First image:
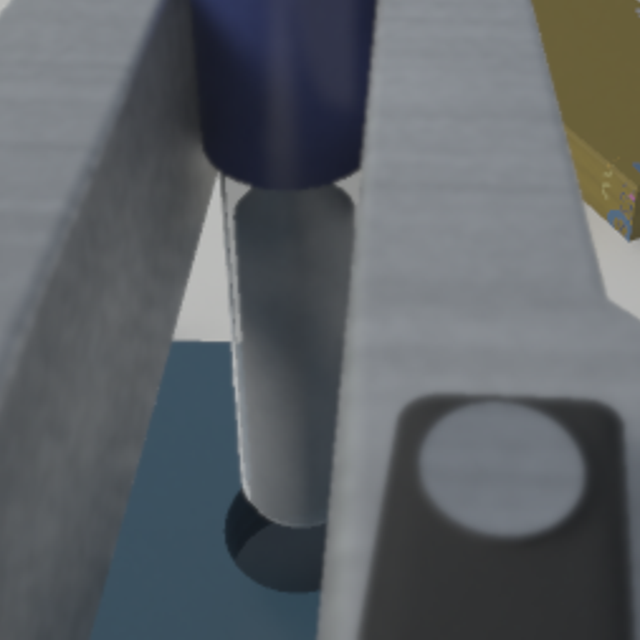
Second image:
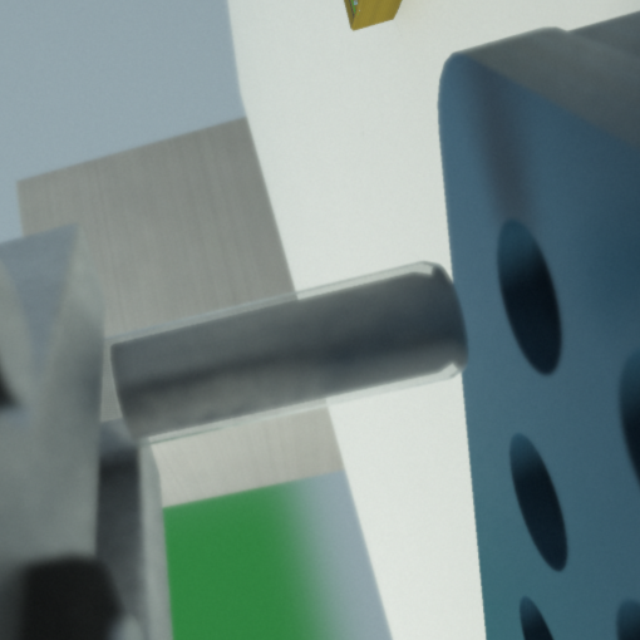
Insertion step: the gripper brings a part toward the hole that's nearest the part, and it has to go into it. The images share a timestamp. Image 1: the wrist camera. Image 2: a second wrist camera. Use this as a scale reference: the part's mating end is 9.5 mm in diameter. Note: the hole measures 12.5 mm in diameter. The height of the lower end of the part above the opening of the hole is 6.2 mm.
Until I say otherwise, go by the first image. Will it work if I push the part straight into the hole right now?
Yes. It's lined up and straight, so guide it straight in.
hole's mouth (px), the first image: (302, 523)
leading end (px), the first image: (303, 480)
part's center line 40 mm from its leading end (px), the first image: (288, 32)
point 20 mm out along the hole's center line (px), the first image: (295, 340)
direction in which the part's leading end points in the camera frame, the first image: [-0.01, 0.87, 0.50]
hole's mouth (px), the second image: (527, 297)
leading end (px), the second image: (448, 317)
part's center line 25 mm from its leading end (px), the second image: (138, 388)
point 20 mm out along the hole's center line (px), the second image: (271, 356)
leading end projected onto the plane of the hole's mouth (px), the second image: (531, 297)
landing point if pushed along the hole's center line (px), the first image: (305, 532)
